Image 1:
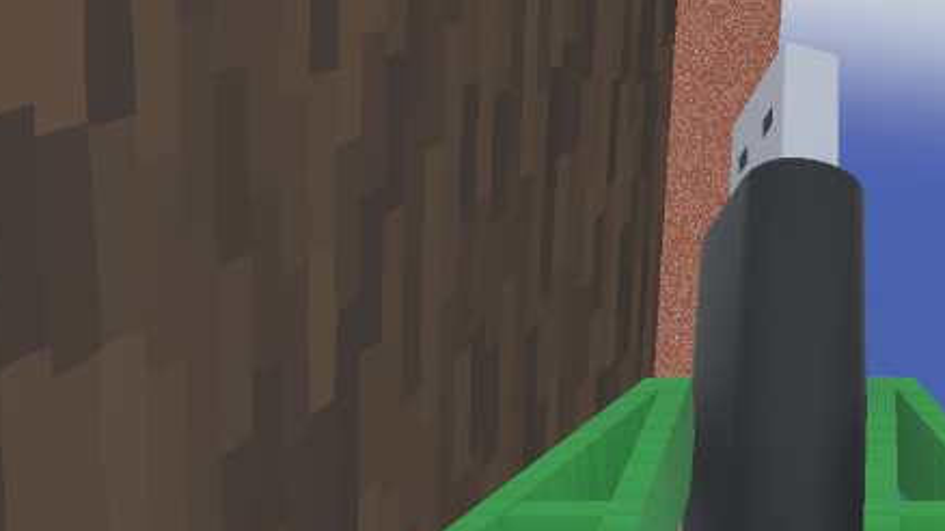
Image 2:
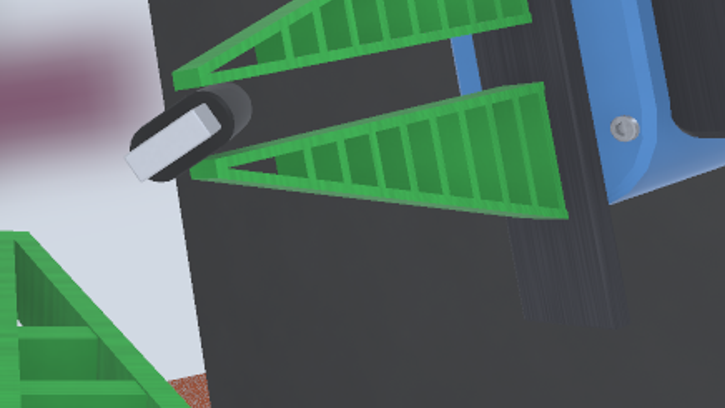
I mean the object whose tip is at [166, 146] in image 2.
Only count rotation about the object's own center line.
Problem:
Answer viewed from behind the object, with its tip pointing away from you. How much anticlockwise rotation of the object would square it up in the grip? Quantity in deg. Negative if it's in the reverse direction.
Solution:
25
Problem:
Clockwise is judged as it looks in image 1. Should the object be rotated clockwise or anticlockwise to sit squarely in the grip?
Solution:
Anticlockwise
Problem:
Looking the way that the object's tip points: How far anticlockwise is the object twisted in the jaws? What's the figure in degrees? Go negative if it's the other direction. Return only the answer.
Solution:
-25
